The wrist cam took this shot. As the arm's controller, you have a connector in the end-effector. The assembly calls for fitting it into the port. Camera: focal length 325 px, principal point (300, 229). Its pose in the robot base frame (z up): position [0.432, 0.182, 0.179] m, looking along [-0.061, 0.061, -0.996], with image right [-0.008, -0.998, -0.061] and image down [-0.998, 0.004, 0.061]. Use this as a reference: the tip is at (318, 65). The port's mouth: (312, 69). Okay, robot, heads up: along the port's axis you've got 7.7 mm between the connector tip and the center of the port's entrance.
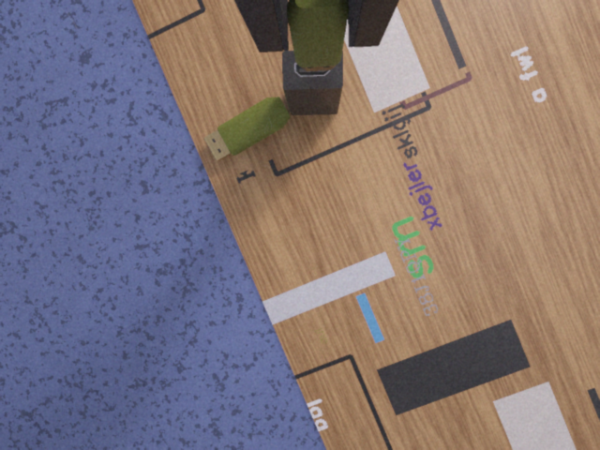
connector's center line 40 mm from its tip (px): (317, 8)
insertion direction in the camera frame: [0.06, -0.06, 1.00]
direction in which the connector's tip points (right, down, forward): [0.06, -0.11, 0.99]
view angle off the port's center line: 23°
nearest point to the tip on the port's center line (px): (312, 61)
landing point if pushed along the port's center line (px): (318, 73)
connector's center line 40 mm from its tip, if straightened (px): (317, 1)
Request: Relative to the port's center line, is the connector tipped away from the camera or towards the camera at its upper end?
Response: towards
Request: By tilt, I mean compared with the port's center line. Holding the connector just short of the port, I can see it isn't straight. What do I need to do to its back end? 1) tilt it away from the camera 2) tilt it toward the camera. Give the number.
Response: 1
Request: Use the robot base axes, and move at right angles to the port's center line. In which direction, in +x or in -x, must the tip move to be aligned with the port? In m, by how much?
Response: +x, 0.0017 m
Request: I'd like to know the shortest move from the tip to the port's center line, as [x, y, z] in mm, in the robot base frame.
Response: [1.7, 2.5, 0.0]
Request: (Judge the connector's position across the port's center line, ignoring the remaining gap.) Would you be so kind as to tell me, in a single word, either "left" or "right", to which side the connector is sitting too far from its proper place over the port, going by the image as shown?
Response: right
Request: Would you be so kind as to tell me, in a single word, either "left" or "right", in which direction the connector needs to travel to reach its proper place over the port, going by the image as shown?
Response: left
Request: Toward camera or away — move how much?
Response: 1.8 mm away from the camera.
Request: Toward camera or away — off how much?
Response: 1.8 mm toward the camera.
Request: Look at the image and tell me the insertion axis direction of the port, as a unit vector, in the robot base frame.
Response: [0.00, 0.00, -1.00]
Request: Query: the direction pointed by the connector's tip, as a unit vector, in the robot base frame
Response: [0.05, 0.00, -1.00]
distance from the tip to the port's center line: 0.0030 m
